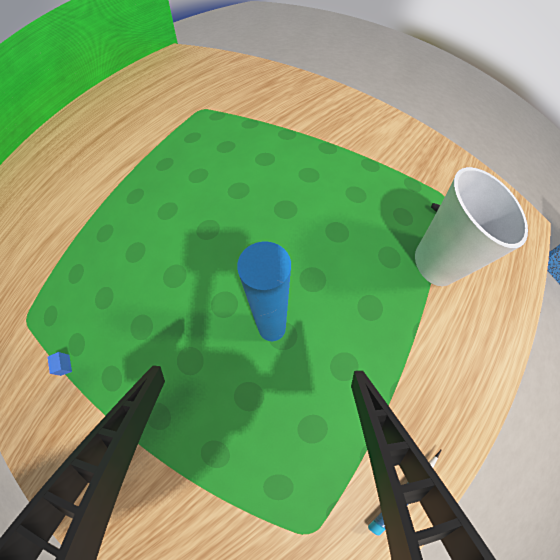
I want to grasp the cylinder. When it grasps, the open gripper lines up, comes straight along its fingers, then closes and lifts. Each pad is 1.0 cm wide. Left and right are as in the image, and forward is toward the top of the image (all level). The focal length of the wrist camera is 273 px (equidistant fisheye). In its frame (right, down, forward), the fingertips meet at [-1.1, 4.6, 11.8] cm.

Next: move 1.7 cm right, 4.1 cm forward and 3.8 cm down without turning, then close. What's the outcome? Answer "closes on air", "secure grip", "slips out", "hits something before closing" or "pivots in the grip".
secure grip

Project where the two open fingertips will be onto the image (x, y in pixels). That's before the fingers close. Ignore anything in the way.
[218, 315] and [359, 315]

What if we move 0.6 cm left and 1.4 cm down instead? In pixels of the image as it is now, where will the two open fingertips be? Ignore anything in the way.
[163, 374] and [334, 380]

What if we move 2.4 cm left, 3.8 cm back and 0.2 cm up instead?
[116, 440] and [301, 461]

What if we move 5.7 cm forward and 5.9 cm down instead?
[203, 301] and [326, 302]

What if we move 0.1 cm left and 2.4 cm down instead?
[178, 377] and [340, 381]

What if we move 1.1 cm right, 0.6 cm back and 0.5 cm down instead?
[185, 387] and [371, 389]

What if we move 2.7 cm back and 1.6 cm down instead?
[171, 425] and [344, 431]

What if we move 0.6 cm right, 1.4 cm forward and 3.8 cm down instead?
[197, 356] and [344, 357]

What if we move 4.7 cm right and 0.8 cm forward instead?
[260, 362] and [437, 354]
